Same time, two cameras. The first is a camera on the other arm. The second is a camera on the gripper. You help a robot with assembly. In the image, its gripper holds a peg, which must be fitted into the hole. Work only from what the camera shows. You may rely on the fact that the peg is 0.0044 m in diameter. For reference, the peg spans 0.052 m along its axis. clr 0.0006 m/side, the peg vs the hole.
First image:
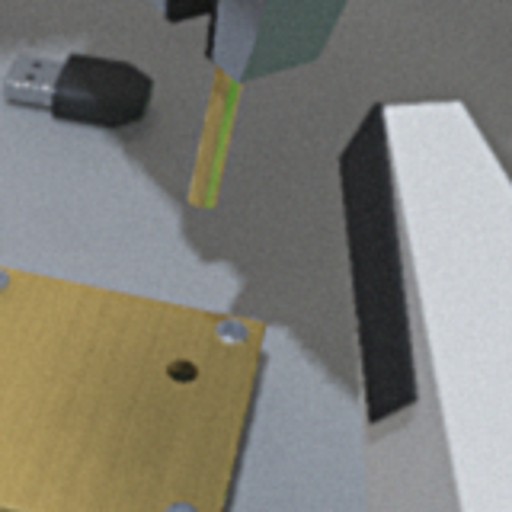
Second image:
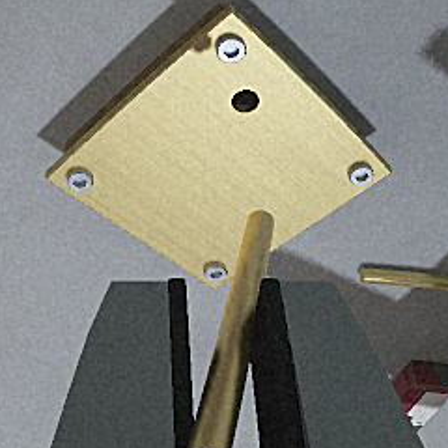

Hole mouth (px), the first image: (182, 371)
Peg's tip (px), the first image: (202, 202)
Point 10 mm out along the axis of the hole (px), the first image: (188, 329)
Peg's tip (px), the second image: (260, 222)
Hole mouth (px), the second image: (245, 101)
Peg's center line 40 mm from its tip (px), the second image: (225, 384)
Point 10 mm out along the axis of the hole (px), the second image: (252, 130)
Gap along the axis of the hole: 35.8 mm
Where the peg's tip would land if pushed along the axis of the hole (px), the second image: (236, 99)
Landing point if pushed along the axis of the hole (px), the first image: (179, 363)
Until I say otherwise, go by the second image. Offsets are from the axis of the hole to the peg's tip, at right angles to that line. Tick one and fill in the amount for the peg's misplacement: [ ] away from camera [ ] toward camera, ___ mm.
Toward camera, 0.9 mm
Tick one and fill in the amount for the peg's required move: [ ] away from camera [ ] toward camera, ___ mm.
Away from camera, 0.9 mm
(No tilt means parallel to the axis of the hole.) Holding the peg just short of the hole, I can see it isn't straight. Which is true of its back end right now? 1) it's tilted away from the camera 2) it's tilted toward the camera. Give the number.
2
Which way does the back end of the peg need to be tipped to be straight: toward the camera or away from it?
The back end needs to be tipped away from the camera.
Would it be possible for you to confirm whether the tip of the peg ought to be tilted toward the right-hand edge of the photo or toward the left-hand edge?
It ought to be tilted toward the left-hand edge.
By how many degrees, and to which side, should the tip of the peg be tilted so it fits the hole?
10° to the left
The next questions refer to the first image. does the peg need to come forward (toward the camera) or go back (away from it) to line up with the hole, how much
forward, 1.8 mm
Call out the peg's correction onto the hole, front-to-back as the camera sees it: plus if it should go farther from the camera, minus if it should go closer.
-1.8 mm
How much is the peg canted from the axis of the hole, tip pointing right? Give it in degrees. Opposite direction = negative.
-4
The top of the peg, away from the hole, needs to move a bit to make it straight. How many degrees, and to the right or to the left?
4° to the left
